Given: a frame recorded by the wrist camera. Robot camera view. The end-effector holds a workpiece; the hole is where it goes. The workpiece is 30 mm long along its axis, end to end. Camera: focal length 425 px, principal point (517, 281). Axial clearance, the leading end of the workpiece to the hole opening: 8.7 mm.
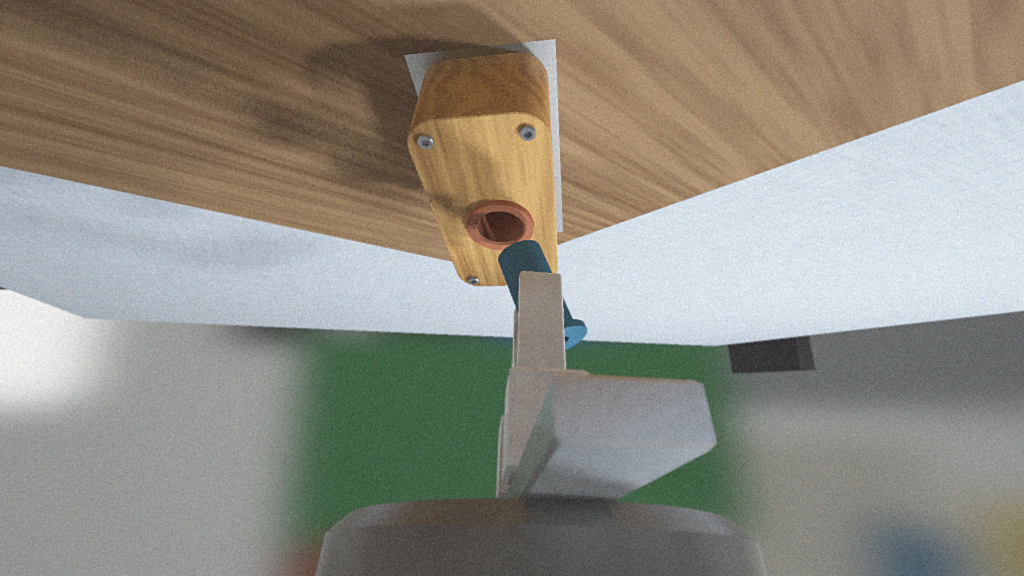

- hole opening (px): (500, 229)
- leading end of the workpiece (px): (519, 254)
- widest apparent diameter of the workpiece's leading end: 45 px
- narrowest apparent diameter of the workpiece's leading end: 23 px
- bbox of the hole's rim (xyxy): [476, 212, 523, 243]
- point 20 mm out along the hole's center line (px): (496, 282)
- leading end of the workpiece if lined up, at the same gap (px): (498, 251)
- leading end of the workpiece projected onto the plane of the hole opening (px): (519, 232)

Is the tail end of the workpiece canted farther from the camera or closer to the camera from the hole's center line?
farther

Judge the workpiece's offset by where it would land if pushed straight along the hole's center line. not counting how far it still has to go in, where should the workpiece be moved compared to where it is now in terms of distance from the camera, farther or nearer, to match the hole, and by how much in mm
nearer, 1 mm

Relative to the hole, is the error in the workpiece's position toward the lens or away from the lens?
Away from the lens

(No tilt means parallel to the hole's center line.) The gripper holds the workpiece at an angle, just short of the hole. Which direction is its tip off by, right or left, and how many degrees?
Left, 20 degrees
